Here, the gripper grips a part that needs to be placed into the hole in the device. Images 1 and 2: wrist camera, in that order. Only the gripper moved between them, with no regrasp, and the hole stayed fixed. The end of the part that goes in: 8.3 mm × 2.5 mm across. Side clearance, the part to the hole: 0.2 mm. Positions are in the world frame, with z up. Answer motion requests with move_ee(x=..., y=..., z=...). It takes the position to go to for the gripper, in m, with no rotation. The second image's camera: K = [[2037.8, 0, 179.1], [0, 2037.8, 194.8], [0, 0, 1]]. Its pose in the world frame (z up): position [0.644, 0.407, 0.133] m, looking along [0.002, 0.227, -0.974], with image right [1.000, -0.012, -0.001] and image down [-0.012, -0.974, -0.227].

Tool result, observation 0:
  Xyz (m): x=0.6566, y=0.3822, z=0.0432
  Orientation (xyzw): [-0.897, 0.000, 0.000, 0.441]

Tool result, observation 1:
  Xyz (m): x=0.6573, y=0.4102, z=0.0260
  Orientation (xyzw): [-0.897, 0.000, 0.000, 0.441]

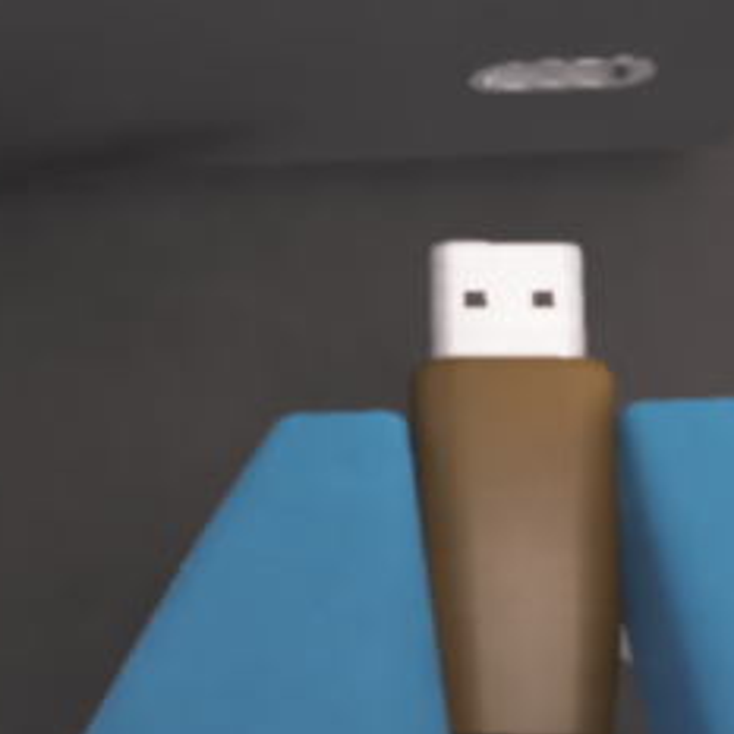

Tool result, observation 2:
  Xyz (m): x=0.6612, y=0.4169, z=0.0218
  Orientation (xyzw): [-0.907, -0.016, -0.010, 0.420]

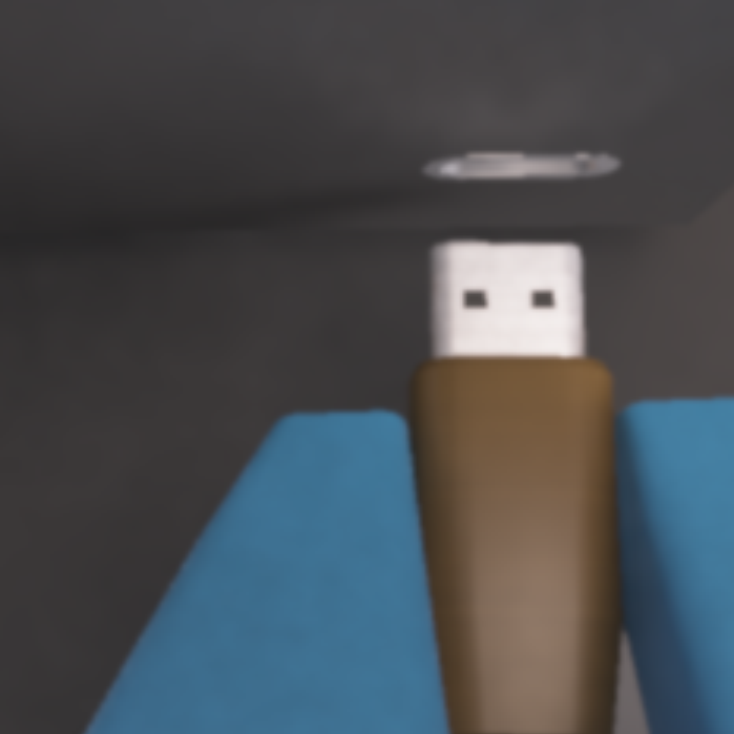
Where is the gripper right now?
x=0.6612, y=0.4169, z=0.0218

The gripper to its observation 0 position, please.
move_ee(x=0.6566, y=0.3822, z=0.0432)
